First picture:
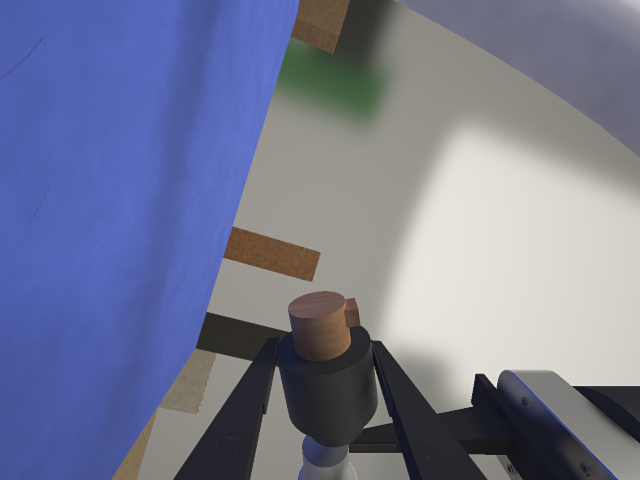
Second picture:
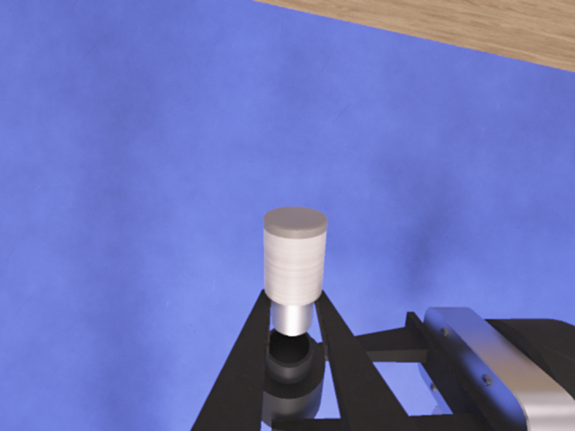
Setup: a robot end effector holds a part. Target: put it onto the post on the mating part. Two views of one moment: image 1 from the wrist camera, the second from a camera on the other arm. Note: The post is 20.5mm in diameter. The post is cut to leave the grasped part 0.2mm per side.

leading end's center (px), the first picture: (336, 422)
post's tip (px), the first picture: (325, 445)
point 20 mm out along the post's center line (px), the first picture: (323, 406)
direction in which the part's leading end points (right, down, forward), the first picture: [0.15, 0.96, 0.24]
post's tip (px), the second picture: (291, 319)
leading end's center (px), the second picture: (288, 343)
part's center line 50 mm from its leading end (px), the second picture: (286, 403)
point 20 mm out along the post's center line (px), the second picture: (290, 350)
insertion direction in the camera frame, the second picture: [0.02, -0.94, -0.35]
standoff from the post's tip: 10.2 mm
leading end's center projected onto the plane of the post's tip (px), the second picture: (289, 327)
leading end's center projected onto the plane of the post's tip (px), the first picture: (337, 440)
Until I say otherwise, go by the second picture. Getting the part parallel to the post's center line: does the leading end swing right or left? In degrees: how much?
0°
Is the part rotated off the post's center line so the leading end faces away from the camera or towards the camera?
towards
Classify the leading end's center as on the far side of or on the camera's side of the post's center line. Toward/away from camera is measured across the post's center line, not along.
camera's side
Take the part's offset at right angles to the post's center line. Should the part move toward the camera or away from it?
away
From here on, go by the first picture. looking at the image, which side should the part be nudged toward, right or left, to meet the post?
left
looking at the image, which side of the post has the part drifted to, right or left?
right
